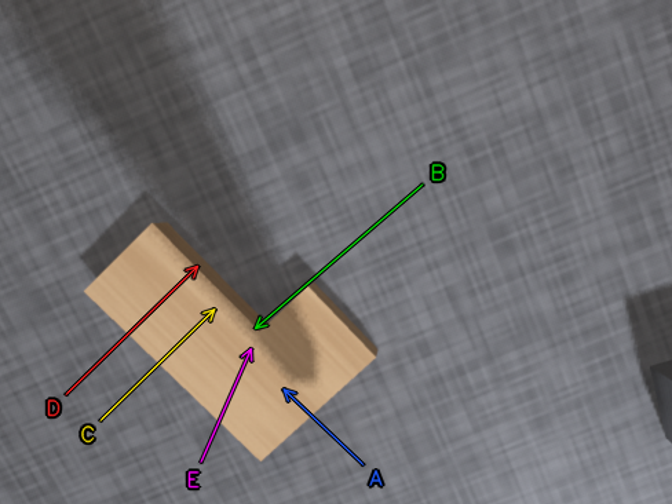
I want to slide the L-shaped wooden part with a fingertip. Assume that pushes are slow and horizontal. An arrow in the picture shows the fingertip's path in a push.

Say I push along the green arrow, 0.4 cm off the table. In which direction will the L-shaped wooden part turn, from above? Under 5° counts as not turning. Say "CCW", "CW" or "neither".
neither
